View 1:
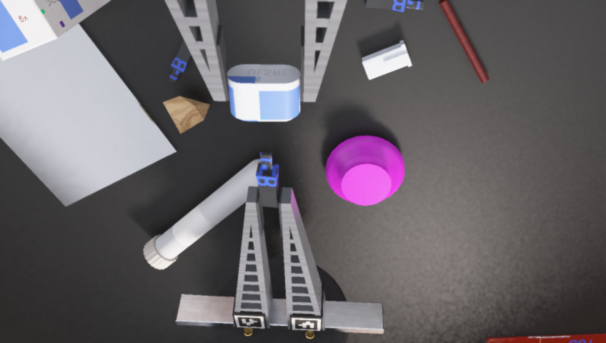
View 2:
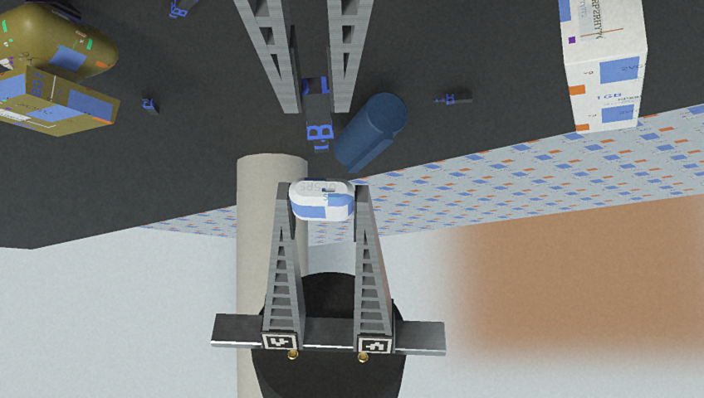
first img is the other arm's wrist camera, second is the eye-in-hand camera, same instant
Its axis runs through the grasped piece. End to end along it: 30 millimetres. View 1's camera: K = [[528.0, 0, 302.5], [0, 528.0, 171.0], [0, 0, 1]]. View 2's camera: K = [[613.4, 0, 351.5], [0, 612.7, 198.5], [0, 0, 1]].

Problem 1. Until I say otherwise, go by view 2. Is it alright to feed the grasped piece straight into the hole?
No. Tilt the grasped piece's tail end 8 deg toward the camera, pivoting on its tip. Roll it 7 deg clockwise, as seen from its tail end. Move the grasped piece 1 mm right and 4 mm toward the camera. Then guide it straight in.
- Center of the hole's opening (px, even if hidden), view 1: (258, 116)
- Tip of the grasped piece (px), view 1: (265, 153)
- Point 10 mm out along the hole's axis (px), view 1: (259, 139)
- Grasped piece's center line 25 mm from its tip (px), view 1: (269, 194)
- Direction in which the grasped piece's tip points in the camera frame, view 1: [0.00, -0.61, -0.79]
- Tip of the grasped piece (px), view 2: (321, 150)
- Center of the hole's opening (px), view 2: (328, 190)
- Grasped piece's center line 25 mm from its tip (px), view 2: (316, 97)
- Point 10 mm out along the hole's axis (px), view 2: (327, 177)
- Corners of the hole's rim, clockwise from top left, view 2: (321, 187), (335, 188), (335, 192), (321, 192)
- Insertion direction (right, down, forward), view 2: [0.00, 0.40, 0.92]
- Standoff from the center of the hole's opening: 20 mm
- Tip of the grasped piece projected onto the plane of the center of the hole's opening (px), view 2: (324, 178)
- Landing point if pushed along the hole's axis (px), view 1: (263, 108)
